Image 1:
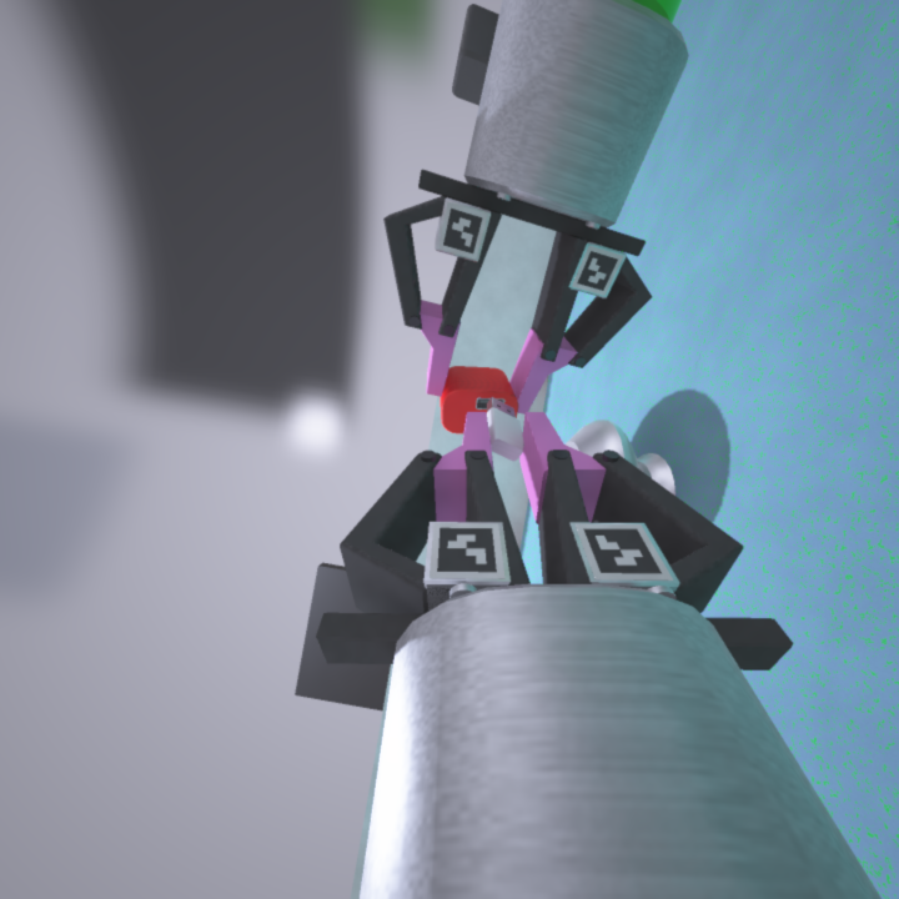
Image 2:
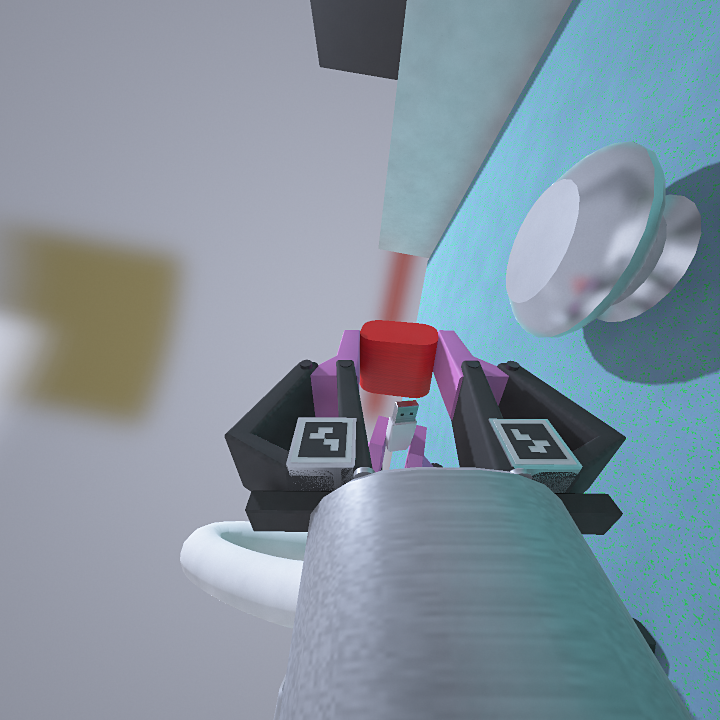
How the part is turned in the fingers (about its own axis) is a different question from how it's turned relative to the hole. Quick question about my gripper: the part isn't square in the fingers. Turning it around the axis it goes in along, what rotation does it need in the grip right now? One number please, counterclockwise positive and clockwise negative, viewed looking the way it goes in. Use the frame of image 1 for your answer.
29°

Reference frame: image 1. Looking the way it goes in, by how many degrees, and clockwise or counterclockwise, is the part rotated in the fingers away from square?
It's rotated 29° clockwise away from square.

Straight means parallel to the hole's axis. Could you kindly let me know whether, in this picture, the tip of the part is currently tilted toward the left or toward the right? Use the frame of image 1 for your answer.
The tip is tilted toward the right.

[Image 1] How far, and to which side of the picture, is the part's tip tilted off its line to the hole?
5° to the right

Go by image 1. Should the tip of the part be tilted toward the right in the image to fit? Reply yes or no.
no

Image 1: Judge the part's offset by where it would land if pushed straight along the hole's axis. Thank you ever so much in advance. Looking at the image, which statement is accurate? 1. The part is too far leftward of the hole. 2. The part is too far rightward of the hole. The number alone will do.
2

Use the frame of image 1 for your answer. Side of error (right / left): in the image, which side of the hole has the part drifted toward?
Right

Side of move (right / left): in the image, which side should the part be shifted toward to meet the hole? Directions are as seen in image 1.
Left

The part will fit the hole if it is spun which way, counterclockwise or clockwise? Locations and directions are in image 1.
counterclockwise

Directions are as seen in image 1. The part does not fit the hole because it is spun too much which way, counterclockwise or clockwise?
clockwise

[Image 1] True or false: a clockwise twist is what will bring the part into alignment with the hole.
False
